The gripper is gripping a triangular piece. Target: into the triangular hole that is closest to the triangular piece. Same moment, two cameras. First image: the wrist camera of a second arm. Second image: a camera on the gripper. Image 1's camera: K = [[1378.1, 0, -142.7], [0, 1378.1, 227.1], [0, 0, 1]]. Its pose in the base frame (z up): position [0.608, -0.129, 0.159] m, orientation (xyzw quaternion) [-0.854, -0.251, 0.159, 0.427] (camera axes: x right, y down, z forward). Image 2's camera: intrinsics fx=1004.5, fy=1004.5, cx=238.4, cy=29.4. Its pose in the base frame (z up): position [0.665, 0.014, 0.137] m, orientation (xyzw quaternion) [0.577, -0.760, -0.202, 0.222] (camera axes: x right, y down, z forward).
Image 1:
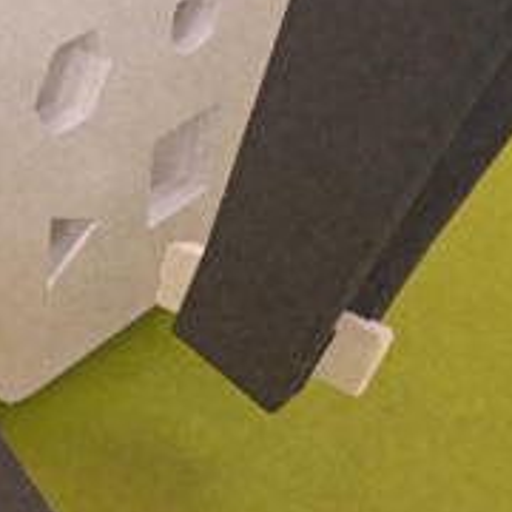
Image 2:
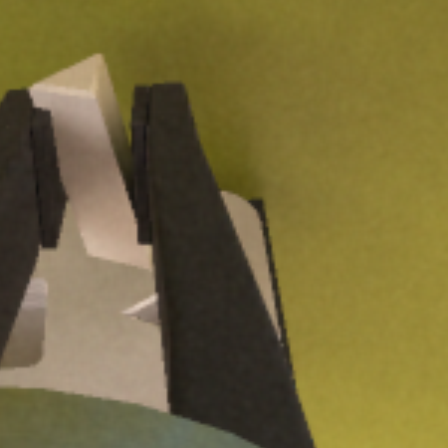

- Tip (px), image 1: [170, 262]
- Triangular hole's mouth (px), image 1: [67, 241]
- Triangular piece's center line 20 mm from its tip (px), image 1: [280, 311]
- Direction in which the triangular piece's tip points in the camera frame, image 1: [-0.79, -0.39, 0.47]
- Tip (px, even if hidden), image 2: [132, 250]
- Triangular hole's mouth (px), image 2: [171, 308]
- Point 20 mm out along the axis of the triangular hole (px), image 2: [166, 232]
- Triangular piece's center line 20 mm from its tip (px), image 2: [102, 160]
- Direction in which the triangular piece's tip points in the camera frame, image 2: [0.19, 0.85, 0.50]
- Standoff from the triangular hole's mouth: 0.018 m
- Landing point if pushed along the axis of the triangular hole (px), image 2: [138, 317]
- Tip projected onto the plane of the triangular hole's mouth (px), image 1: [90, 220]

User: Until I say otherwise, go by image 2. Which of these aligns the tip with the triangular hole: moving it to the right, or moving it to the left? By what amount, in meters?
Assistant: 0.006 m right

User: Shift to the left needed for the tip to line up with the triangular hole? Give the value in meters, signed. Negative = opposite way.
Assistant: -0.006

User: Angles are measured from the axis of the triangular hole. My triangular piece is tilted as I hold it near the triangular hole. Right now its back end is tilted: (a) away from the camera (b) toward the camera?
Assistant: a

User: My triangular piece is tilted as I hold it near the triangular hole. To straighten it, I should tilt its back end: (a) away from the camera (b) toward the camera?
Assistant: b

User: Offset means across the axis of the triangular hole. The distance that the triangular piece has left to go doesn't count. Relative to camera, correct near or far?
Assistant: Far

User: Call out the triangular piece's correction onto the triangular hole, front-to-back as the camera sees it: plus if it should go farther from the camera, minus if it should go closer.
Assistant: +1 mm

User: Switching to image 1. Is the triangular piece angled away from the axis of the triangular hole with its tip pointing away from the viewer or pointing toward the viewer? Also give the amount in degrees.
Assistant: 11° toward

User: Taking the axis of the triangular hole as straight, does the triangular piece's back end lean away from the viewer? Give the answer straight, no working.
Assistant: Yes
